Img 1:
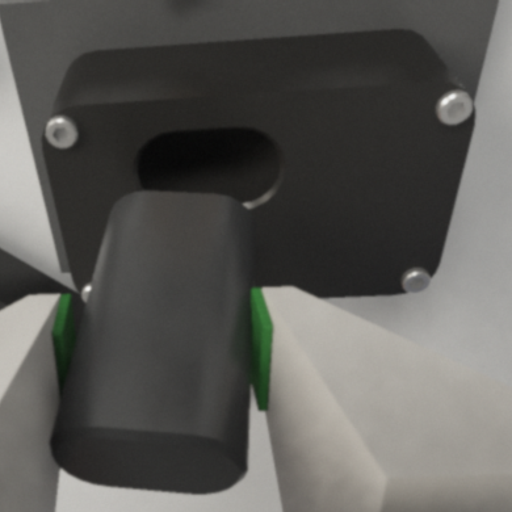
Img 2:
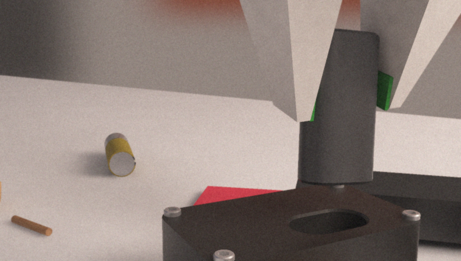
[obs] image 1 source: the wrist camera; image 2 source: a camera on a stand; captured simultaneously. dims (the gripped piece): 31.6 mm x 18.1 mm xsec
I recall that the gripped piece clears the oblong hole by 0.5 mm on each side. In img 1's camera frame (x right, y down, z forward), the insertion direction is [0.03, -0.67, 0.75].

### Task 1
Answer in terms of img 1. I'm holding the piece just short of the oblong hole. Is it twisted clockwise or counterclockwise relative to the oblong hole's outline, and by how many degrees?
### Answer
Clockwise, 3 degrees.
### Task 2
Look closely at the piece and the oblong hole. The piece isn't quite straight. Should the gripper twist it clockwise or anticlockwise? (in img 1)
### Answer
anticlockwise
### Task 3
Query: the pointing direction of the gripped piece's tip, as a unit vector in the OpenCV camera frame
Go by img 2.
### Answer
[-0.03, 1.00, 0.06]
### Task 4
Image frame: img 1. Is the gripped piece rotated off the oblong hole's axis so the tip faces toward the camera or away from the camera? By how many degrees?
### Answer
toward, 7°
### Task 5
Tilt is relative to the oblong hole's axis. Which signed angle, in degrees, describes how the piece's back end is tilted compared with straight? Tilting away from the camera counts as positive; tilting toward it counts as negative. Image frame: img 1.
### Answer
+7°
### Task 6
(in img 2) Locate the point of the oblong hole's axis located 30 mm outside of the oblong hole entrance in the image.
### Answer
(331, 145)
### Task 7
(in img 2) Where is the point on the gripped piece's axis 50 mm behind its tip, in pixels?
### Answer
(340, 54)
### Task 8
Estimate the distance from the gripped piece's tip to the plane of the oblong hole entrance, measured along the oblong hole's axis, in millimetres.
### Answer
14 mm
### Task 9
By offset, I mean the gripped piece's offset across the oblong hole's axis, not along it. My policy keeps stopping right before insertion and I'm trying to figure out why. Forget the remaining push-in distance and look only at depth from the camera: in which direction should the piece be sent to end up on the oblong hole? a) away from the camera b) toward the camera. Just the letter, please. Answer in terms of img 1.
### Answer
b
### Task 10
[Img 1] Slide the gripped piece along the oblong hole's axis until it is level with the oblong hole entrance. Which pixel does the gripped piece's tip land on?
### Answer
(183, 189)
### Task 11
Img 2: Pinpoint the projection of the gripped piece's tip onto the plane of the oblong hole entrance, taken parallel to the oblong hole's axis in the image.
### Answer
(333, 214)
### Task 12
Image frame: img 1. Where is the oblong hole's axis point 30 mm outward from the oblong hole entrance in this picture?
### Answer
(211, 250)
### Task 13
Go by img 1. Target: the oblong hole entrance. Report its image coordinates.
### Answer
(208, 172)
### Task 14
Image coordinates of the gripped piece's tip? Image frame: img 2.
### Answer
(335, 181)
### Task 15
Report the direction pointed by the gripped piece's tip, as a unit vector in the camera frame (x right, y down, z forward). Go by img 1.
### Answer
[0.11, -0.75, 0.66]
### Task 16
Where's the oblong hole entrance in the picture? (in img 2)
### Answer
(328, 220)
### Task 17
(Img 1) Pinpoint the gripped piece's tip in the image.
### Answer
(182, 222)
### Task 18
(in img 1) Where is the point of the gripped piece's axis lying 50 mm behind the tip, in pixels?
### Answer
(153, 421)
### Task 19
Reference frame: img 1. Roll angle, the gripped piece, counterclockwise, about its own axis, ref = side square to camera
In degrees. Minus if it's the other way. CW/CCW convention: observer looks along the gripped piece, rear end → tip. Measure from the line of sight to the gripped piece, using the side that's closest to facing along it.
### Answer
7
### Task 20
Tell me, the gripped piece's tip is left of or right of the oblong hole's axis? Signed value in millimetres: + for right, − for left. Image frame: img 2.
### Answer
2
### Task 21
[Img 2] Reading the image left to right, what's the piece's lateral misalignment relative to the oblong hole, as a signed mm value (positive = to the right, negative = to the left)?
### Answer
+2 mm
